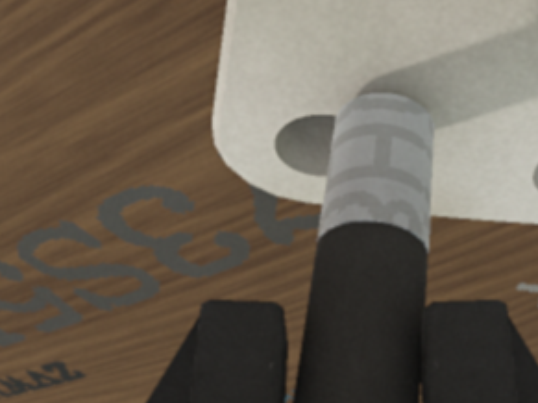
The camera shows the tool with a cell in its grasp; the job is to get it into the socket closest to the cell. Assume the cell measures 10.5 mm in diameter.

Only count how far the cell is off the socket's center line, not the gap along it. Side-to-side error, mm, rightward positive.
7 mm

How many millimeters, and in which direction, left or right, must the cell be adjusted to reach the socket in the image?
7 mm, left

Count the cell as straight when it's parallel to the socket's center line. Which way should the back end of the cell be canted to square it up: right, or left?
It should be canted right.

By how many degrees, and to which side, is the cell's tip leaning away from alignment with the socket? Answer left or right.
5 degrees, right

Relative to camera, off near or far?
Near

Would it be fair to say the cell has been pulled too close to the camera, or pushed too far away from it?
pulled
